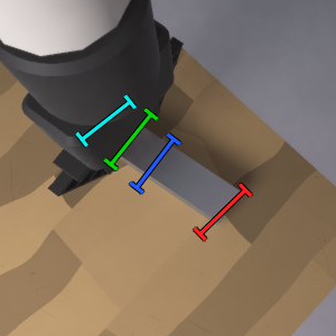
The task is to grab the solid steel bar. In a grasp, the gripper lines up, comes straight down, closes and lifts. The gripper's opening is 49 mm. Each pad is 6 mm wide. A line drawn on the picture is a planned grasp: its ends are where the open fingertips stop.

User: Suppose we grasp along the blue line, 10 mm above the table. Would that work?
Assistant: Yes.
